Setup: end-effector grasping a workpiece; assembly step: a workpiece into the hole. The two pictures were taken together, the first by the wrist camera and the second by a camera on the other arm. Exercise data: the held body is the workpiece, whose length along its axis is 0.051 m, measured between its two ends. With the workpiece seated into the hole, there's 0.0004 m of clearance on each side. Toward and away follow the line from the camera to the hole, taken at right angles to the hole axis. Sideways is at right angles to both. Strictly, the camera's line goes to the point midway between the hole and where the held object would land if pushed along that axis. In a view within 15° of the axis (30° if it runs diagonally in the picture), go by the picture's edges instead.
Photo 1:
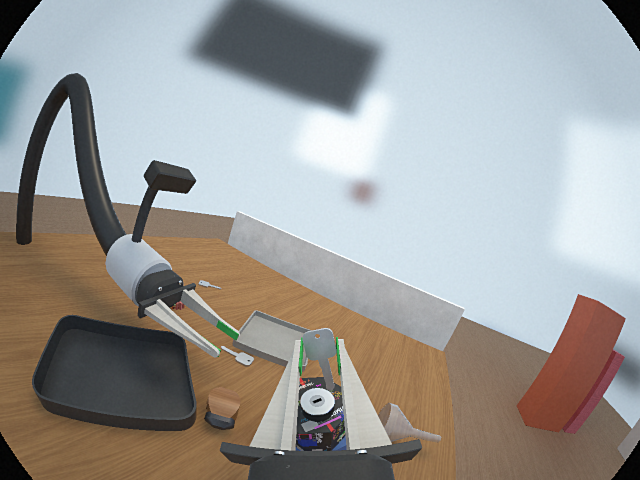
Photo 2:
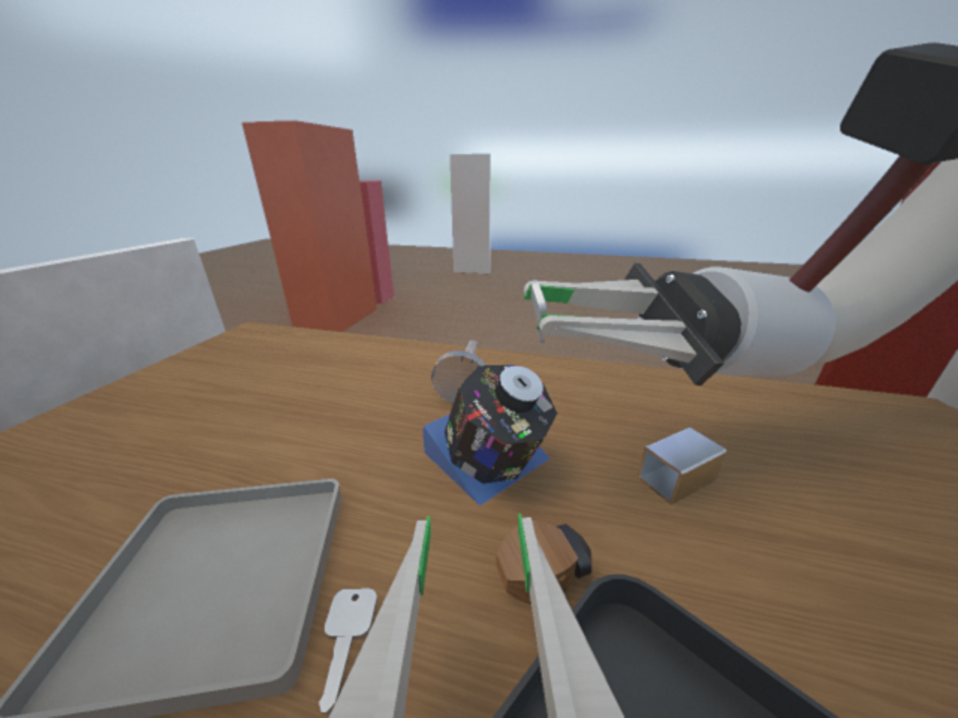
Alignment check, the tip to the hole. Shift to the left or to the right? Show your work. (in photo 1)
Tip at (330, 390), hole at (317, 400)
Gap along the axis ≈ 27.3 mm
Pushed straight in, it lands at (330, 407)
Its miss has a component of 13.0 px to the right
Scale that way ≈ 1.18 px/mm
Offset = 13.0 / 1.18 = 11.0 mm
Answer: Left
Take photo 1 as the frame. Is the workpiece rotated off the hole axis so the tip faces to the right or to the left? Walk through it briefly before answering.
Tip at (330, 390)
50 mm back along its center line: (316, 330)
If it were straight, that would be at (331, 346)
The difference has a component of 14.5 px to the left
At about 1.49 px/mm, that's 14.5 / 1.49 = 9.7 mm
Its back end leans asin(9.7 / 50) = 11° that way, so its tip points to the right
Answer: Right
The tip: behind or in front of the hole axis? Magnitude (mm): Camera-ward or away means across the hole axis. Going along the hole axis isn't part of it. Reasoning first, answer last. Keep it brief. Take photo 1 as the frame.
Photo 1: tip at (330, 390), hole at (317, 400)
Photo 2: tip at (541, 341), hole at (522, 382)
Let g be the gap along the axis, d the offset away from photo 1's camera, and s the offset to the right in photo 1
s ≈ 11.1 mm
In photo 1 it looks 8.0 mm out along the axis: 0.53 g + 0.85 d - 0.04 s = 8.0
In photo 2 it looks 28.8 mm out along the axis: 0.72 g - 0.4 d + 0.57 s = 28.8
Solving: g = 27.3 mm, d = -7.1 mm
Answer: In front, 7.1 mm
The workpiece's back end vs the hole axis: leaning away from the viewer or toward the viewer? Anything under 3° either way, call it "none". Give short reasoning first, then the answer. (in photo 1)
If it were straight, the workpiece would be seen about 34° from end-on
It's seen about 62° from end-on
Its back end leans 62 - 34 = 28° away from the viewer, so its tip points toward the viewer
Answer: Away
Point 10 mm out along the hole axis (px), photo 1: (316, 394)
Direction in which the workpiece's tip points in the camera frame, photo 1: [0.21, 0.97, -0.14]
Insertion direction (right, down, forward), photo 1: [0.01, 0.94, 0.34]
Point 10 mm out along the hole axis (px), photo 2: (527, 372)
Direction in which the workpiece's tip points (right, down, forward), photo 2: [0.18, 0.47, 0.87]
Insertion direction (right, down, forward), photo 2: [-0.25, 0.68, 0.69]
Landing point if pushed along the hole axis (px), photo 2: (527, 370)
